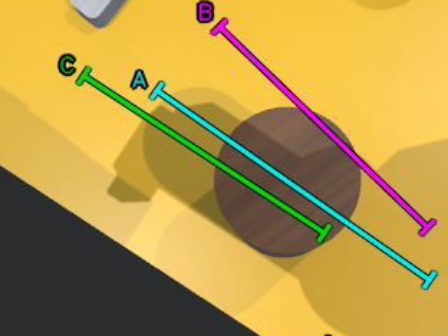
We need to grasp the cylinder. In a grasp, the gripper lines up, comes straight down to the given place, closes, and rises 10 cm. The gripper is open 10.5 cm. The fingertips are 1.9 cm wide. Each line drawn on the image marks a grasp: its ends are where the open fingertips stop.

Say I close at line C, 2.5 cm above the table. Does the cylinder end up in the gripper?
No.
